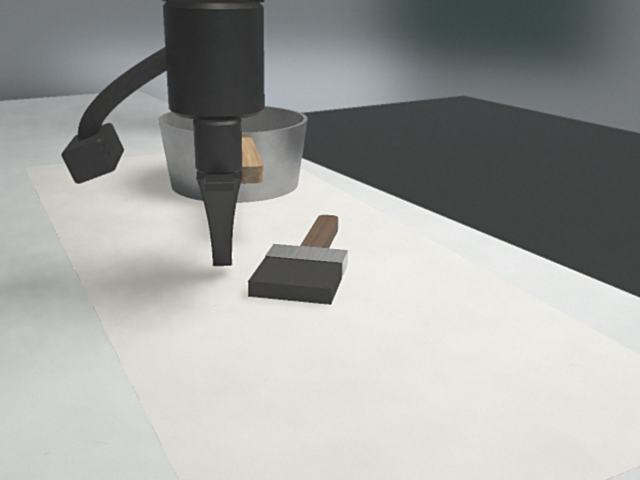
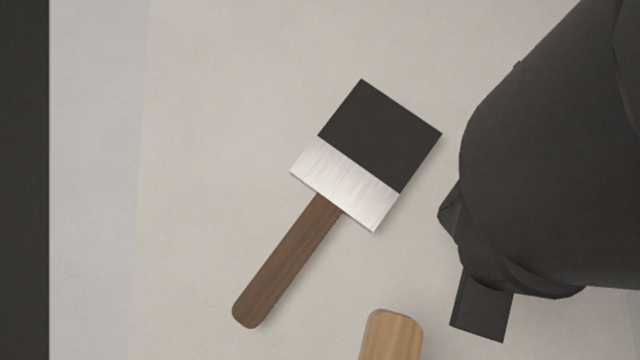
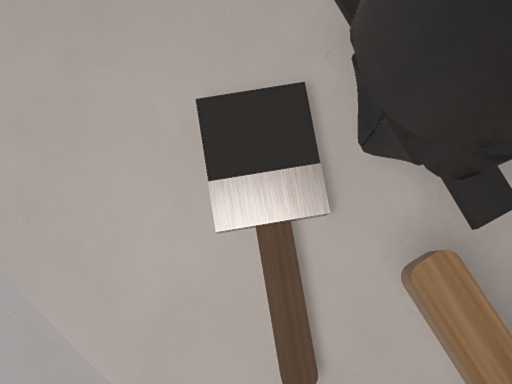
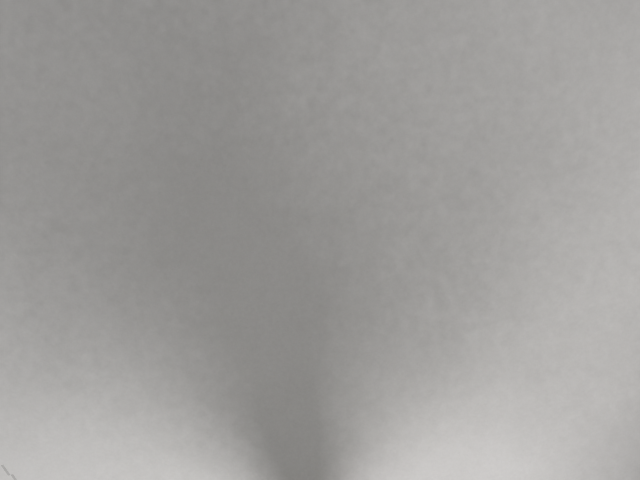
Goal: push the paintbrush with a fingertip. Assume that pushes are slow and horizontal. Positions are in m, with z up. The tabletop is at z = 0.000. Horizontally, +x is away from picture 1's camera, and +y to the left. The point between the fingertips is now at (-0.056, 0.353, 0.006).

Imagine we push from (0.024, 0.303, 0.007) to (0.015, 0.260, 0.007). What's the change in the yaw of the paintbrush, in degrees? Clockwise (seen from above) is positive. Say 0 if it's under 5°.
21
